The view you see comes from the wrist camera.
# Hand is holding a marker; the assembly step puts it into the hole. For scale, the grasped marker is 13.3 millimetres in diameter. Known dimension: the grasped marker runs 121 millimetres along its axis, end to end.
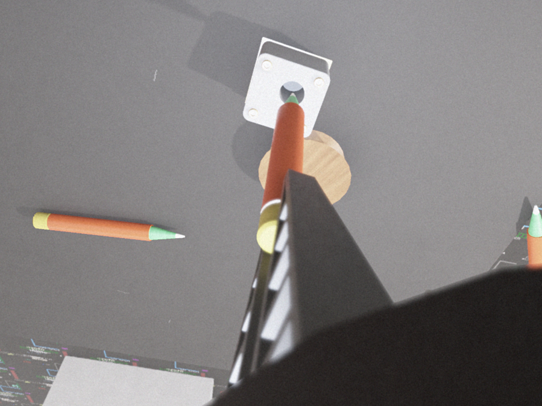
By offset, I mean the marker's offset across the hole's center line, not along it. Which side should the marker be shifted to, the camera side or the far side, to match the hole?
The far side, 4.0 mm.
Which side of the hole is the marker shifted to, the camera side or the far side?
The camera side, 4.0 mm.
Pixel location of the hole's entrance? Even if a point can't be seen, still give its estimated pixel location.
(291, 93)
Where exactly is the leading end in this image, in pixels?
(292, 94)
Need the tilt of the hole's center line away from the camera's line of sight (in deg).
21 degrees
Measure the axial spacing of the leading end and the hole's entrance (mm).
10.9 mm
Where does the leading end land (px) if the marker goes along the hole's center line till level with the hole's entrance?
(293, 86)
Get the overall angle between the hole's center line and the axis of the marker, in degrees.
0 degrees
